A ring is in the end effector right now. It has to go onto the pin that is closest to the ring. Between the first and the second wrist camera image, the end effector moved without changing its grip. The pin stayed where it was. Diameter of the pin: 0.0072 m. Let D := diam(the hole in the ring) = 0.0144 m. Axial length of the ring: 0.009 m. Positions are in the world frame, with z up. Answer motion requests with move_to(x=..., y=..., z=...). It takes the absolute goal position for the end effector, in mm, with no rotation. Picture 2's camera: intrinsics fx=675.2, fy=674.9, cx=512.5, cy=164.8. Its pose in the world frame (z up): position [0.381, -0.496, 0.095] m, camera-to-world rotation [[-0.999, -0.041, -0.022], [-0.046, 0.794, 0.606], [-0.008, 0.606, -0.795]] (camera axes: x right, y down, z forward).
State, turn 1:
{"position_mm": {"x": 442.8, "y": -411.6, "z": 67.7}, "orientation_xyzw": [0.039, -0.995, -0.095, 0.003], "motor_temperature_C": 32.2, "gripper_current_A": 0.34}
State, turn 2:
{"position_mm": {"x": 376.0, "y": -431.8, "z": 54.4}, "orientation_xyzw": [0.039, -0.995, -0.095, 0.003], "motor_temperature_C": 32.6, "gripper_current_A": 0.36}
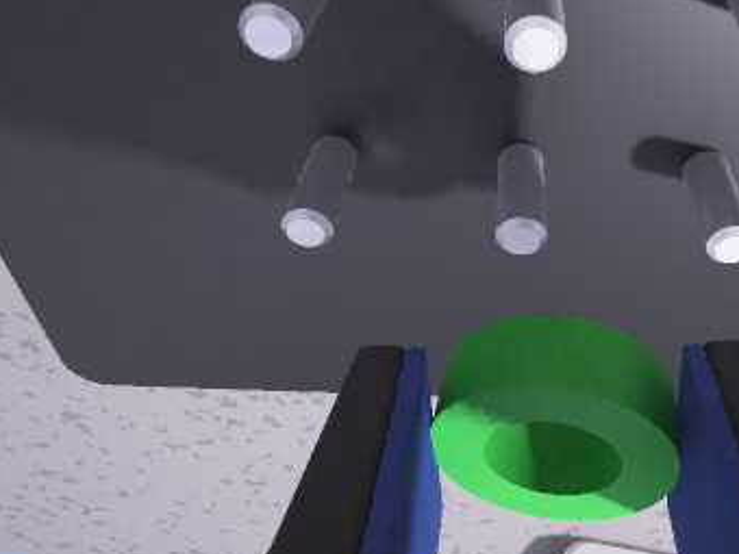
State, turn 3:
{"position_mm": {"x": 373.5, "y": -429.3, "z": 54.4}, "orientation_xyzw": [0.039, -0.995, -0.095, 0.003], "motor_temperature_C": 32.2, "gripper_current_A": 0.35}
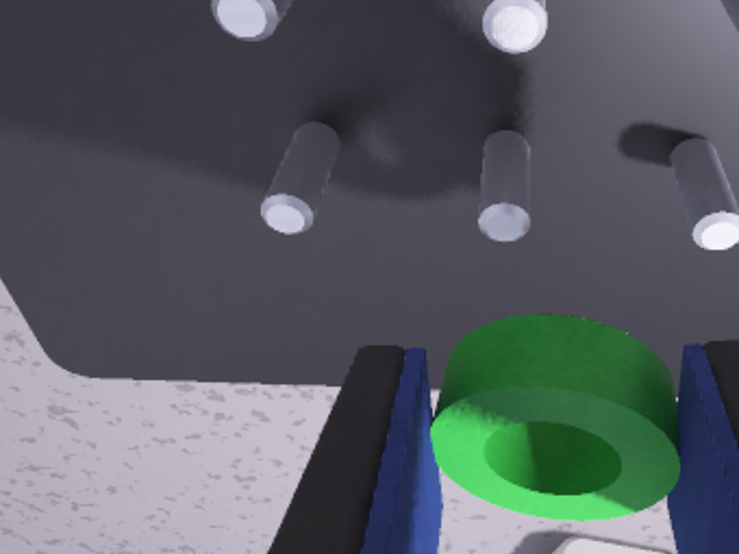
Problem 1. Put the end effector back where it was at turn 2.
move_to(x=376.0, y=-431.8, z=54.4)
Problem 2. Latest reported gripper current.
0.35 A
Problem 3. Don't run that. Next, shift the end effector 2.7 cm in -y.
move_to(x=373.5, y=-456.3, z=54.4)
